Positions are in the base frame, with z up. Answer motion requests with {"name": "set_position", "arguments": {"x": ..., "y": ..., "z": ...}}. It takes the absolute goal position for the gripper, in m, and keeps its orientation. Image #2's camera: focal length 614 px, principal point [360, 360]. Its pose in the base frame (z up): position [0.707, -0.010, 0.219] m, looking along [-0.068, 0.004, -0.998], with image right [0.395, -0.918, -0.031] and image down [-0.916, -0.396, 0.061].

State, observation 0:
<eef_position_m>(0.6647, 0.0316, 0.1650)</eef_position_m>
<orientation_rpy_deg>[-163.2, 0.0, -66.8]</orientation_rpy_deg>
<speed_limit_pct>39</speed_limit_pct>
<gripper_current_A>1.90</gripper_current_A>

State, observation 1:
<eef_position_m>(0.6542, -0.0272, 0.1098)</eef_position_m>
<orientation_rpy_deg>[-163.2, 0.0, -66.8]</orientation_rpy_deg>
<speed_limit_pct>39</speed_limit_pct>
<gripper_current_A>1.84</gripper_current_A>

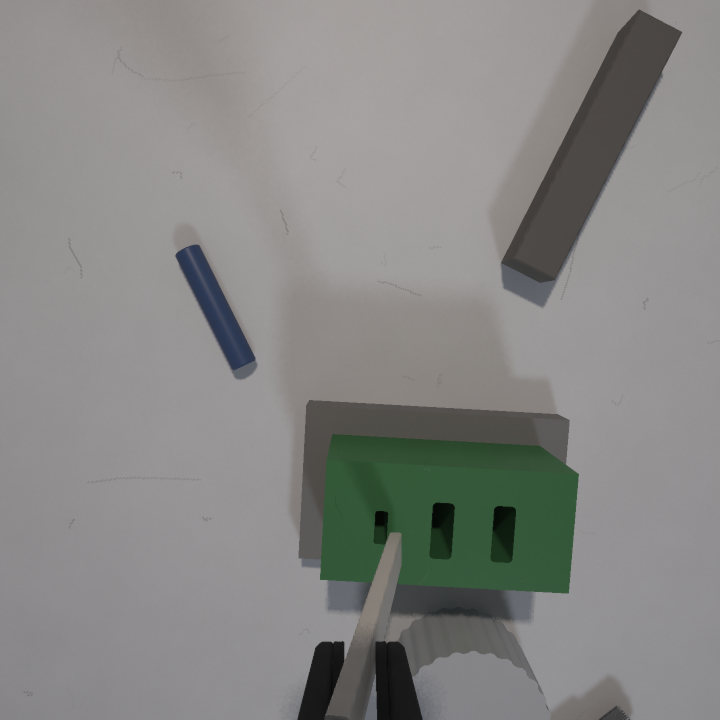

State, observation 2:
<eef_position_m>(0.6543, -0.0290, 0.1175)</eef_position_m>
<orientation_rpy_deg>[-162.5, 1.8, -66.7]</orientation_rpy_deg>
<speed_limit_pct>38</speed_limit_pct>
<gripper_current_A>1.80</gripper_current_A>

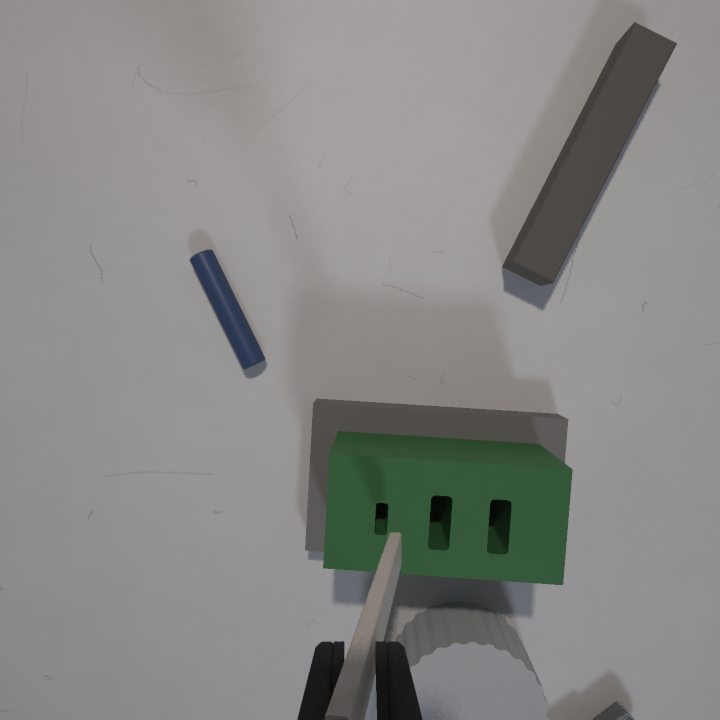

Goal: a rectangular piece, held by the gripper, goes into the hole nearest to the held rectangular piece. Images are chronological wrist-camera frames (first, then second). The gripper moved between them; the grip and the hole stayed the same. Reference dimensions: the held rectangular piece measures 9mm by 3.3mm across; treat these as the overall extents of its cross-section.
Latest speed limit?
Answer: 38%
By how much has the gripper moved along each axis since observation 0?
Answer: (-0.0104, -0.0606, -0.0475)
